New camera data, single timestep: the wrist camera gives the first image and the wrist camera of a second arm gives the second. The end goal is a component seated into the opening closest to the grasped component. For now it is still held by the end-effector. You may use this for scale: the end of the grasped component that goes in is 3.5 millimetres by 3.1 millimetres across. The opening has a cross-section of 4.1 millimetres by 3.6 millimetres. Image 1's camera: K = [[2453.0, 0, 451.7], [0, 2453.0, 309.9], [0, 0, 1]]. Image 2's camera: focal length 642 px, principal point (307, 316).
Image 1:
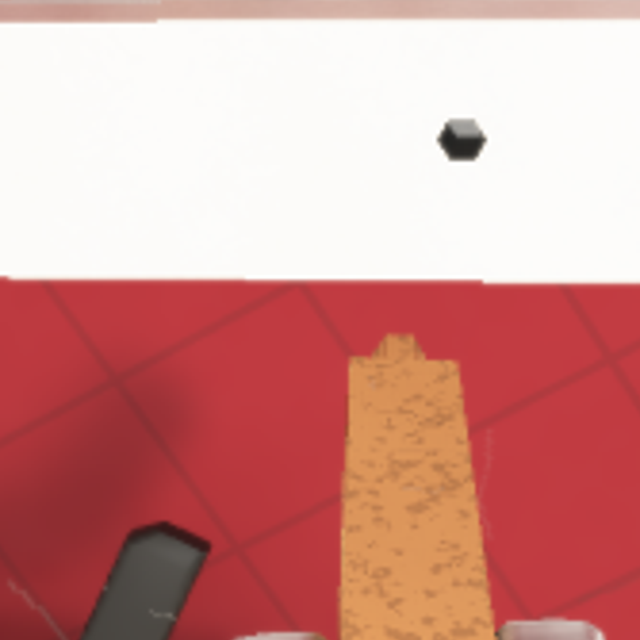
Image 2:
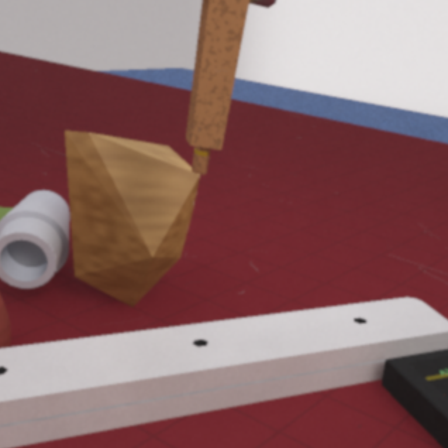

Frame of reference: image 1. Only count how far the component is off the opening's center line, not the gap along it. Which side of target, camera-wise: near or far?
Near.
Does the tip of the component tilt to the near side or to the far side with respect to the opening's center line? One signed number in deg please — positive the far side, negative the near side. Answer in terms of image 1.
-1
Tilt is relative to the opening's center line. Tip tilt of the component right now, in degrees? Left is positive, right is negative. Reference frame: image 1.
+8°
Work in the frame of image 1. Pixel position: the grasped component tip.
(398, 354)
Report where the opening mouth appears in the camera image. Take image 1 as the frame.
(461, 140)
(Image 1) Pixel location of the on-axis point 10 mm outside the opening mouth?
(451, 184)
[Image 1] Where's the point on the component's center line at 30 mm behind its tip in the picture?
(410, 606)
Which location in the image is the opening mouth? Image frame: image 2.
(200, 342)
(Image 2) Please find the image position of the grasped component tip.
(199, 172)
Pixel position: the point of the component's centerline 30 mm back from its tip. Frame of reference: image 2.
(220, 31)
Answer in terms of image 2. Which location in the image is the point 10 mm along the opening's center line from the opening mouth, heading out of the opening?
(200, 307)
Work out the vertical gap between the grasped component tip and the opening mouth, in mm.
43.9 mm
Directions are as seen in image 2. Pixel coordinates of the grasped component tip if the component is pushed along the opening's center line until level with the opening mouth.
(197, 341)
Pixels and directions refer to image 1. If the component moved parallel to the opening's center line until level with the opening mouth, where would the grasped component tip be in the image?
(454, 127)
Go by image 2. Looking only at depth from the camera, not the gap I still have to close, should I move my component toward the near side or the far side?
Toward the near side.
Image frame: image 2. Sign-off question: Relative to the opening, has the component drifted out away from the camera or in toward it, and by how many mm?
Out away from the camera, 0.9 mm
